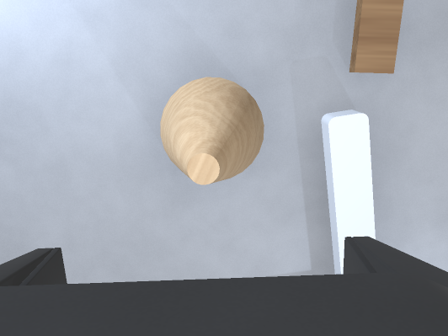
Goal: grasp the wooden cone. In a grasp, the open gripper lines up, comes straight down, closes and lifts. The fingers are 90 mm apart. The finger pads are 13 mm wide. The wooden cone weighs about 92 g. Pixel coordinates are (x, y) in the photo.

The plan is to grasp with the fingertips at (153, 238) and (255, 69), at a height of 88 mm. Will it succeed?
Yes.
